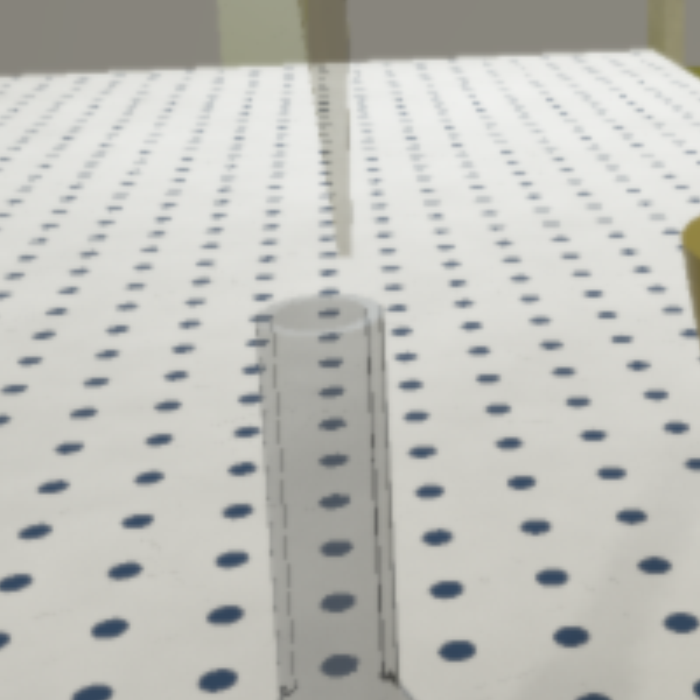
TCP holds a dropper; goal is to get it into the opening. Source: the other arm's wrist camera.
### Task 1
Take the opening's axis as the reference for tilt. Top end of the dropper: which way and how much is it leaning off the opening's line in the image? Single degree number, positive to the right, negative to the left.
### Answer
-2°
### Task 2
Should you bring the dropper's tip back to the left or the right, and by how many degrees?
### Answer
The left, 2°
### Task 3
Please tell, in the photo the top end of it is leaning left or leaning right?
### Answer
left
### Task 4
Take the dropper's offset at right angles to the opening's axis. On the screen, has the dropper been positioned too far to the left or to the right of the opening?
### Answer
It has been positioned too far to the right.
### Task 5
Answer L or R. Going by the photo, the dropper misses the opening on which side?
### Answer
R
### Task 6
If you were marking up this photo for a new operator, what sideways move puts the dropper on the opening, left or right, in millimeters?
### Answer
Left, 3.1 mm
